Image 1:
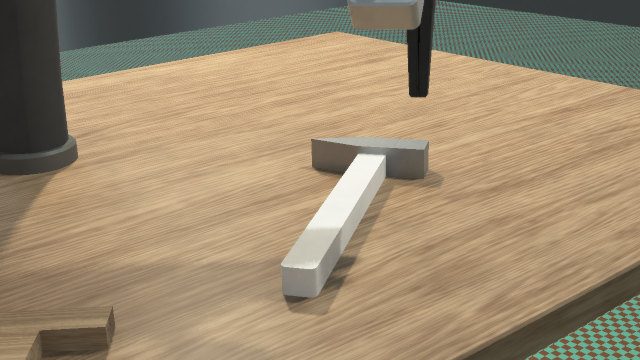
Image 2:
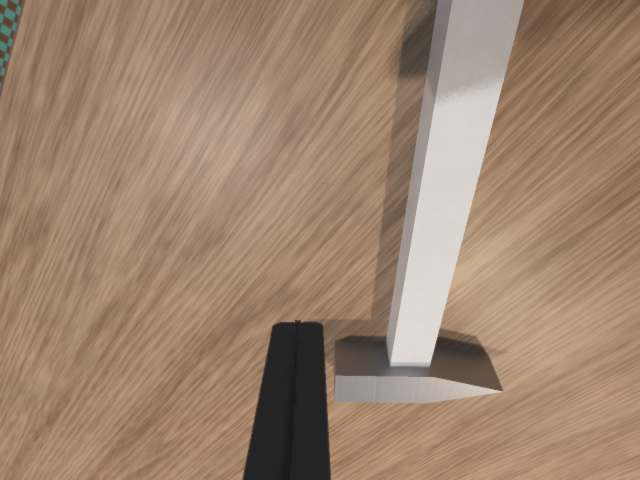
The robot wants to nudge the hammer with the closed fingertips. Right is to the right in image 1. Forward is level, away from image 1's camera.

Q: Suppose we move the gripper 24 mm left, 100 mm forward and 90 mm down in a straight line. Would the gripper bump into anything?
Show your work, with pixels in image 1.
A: Path of the gripper's tip: (418, 96) to (379, 165)
Height above the table: 119 mm to 29 mm
Nothing is in the way.
Answer: No
